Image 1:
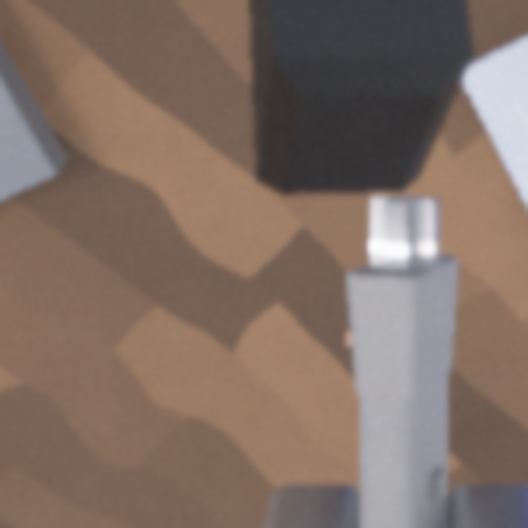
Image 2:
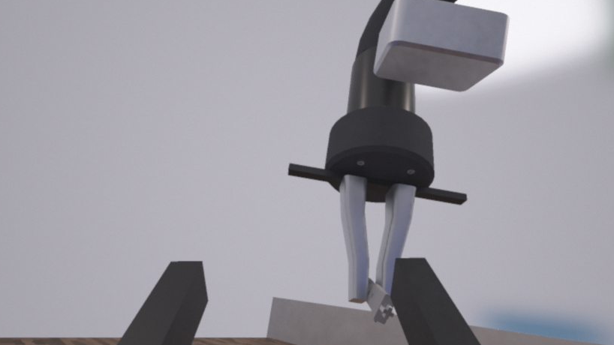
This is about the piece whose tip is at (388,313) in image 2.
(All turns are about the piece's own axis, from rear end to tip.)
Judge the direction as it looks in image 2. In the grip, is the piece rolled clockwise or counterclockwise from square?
clockwise
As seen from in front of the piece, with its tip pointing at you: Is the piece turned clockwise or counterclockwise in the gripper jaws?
clockwise
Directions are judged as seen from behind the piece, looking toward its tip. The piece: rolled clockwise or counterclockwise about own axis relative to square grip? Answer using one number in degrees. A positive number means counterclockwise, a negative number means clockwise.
18
